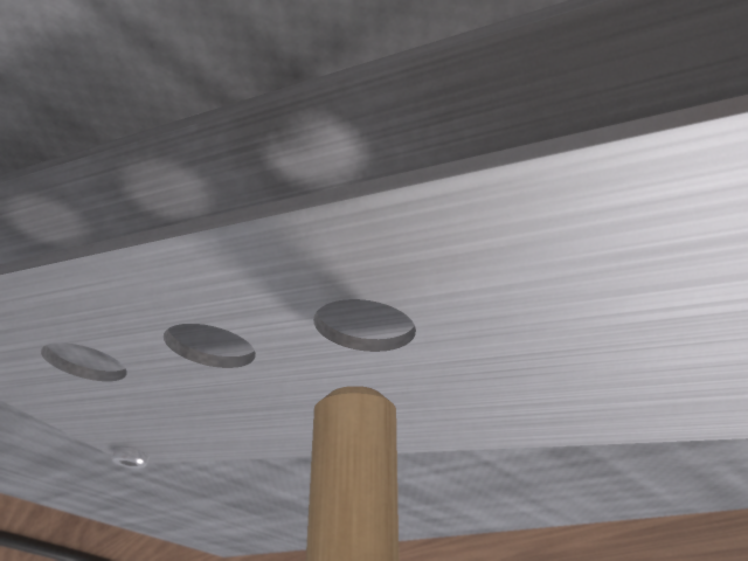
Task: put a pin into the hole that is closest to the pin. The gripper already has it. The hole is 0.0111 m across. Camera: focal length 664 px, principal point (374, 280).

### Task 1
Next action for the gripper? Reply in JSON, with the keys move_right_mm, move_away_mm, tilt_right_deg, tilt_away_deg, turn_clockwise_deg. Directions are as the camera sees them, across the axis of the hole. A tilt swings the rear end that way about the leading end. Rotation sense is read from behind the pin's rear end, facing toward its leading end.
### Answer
{"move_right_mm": -0.1, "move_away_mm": -1.4, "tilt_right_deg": -6, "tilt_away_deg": 0, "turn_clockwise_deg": 0}
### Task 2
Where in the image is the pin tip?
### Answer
(355, 397)
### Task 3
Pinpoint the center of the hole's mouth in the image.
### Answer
(364, 327)
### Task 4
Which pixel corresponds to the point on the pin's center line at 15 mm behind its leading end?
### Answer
(352, 552)
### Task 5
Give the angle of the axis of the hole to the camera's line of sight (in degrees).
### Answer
61°
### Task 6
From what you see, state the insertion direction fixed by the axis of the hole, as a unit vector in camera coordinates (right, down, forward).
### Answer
[0.11, -0.83, 0.55]
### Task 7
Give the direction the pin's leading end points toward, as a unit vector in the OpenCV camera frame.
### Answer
[0.00, -0.83, 0.55]
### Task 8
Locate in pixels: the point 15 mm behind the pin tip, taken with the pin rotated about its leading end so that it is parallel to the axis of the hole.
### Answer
(334, 550)
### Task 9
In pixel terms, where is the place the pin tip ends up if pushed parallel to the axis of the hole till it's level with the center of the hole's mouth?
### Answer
(364, 333)
